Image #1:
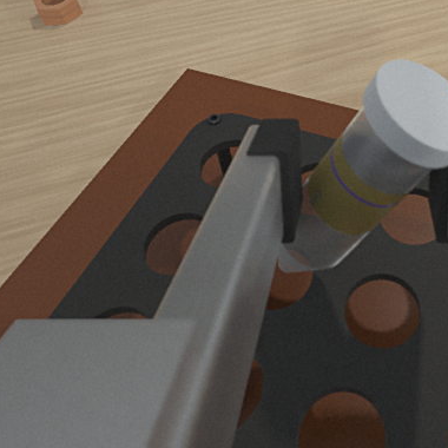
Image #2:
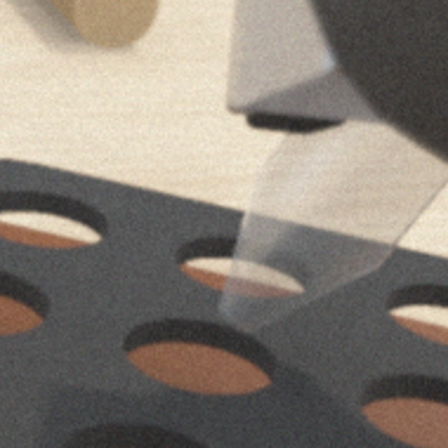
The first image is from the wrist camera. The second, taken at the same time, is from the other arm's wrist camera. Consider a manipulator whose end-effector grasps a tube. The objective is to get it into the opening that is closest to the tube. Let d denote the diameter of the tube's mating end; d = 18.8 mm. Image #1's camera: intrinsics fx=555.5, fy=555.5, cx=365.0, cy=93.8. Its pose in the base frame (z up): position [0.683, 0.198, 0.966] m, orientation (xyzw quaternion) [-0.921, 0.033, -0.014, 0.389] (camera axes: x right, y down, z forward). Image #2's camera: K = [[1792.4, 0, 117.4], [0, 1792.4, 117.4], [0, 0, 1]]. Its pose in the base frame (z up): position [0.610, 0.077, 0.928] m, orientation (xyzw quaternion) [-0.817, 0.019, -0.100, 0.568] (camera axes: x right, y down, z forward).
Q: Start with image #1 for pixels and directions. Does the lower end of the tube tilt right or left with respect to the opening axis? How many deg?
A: 28° left
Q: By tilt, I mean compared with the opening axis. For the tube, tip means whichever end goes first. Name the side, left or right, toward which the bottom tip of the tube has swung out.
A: left
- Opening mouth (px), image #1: [276, 274]
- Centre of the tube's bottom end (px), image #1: [286, 264]
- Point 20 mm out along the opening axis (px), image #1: [266, 234]
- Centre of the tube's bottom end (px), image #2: [233, 320]
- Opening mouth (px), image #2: [200, 354]
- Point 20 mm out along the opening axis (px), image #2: [226, 208]
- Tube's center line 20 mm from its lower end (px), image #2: [334, 198]
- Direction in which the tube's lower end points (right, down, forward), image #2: [-0.60, 0.77, 0.22]
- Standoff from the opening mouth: 5.2 mm
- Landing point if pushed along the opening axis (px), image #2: [226, 357]
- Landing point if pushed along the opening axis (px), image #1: [288, 274]
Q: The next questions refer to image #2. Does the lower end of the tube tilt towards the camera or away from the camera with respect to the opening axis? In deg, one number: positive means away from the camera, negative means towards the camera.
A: -8
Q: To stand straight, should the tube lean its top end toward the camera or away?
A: toward
